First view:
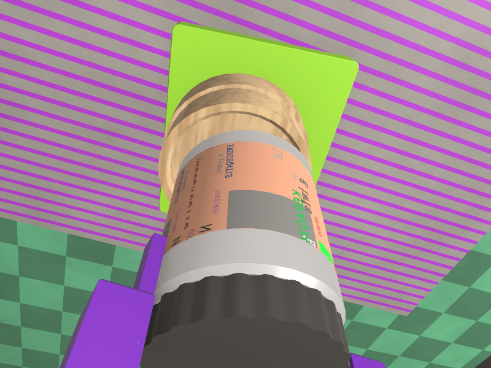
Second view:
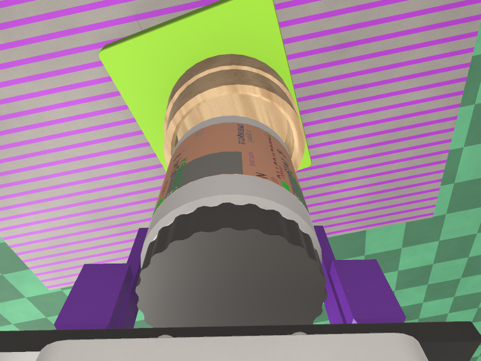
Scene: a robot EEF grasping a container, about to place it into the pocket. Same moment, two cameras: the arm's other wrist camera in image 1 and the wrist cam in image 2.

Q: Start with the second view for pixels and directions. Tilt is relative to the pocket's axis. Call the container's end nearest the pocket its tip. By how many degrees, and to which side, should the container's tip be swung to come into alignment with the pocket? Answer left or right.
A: 3 degrees, left
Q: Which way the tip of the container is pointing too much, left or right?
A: It points too much to the right.
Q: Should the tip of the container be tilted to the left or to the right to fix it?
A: The tip should be tilted to the left.
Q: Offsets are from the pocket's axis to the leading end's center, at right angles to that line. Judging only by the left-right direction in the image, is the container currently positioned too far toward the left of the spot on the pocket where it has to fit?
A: Yes
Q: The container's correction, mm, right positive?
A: 3.8 mm
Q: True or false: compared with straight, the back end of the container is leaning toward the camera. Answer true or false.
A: true
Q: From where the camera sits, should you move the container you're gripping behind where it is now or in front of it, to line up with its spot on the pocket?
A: In front
